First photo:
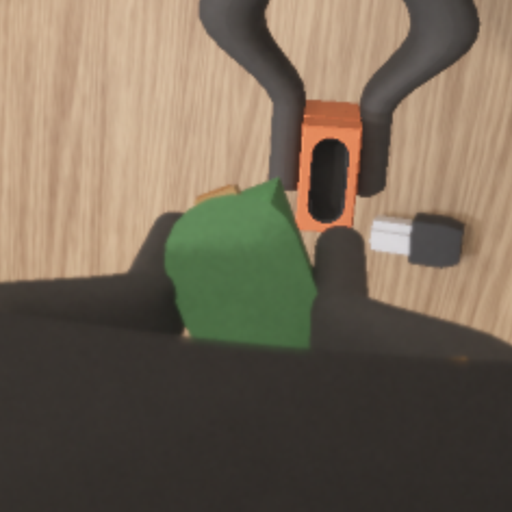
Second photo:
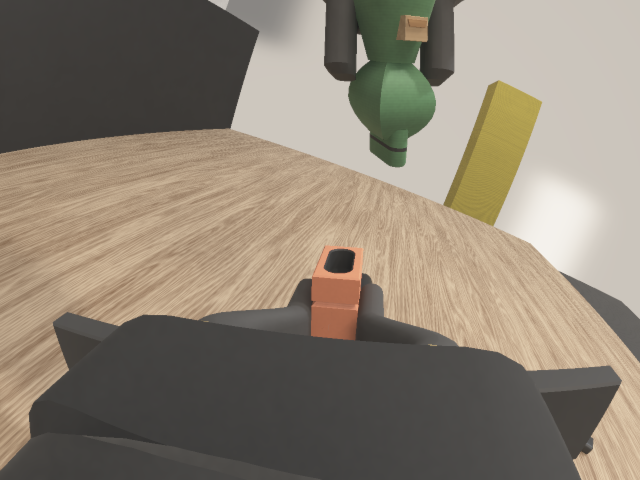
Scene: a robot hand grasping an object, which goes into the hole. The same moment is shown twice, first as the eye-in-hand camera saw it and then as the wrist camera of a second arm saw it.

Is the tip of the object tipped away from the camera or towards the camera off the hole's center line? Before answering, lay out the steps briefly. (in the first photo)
Tip at (263,238)
30 mm back along its center line: (247,274)
If it were straight, that would be at (242,332)
The difference has a component of 54.4 px towards the camera
At about 7.32 px/mm, that's 54.4 / 7.32 = 7.4 mm
Its tail end leans asin(7.4 / 30) = 14° that way, so its tip points away from the camera
=> away
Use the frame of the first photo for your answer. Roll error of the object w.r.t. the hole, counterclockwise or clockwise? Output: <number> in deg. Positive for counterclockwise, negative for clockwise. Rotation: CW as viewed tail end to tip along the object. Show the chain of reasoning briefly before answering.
Across its tip, its midline runs from (251,242) to (276,233)
Matched to the hole, that would run from (250,236) to (276,239)
So it's rolled about 25° counterclockwise
=> 25
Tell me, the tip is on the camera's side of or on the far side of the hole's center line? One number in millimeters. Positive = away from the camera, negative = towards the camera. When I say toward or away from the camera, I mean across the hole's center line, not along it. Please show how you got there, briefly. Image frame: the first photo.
The first photo: tip at (263,238), hole at (328,181)
The second photo: tip at (386,157), hole at (340,260)
Let g be the gap along the axis, d the offset away from the first photo's camera, and s the offset to the right in the first photo
s ≈ -9.8 mm
In the first photo it looks 9.0 mm out along the axis: 0.32 g + 0.94 d + 0.1 s = 9.0
In the second photo it looks 24.8 mm out along the axis: 0.93 g + 0.37 d + 0.04 s = 24.8
Solving: g = 26.4 mm, d = 1.6 mm
=> 1.6
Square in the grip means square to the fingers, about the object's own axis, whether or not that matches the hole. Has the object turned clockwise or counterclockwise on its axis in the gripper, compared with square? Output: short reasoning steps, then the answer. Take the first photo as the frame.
Across its tip, its midline runs from (251,242) to (276,233)
Square in the fingers, that would run from (250,236) to (276,239)
So it's rolled about 25° counterclockwise
=> counterclockwise
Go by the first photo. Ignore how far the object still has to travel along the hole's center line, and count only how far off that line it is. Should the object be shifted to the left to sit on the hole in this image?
No
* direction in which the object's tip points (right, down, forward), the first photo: [0.14, -0.03, 0.99]
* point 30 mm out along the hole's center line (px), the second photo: (345,140)
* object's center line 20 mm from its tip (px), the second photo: (390,73)
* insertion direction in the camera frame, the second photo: [-0.02, 0.95, 0.32]
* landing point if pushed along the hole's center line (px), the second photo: (379,260)
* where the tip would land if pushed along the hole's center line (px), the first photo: (275,184)
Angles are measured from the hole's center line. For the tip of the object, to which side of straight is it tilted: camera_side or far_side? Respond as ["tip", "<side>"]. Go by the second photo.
["tip", "far_side"]
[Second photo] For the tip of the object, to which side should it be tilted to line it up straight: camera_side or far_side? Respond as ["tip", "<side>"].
["tip", "camera_side"]
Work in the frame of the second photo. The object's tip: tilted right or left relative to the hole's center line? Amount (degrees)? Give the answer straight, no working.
1 degree right
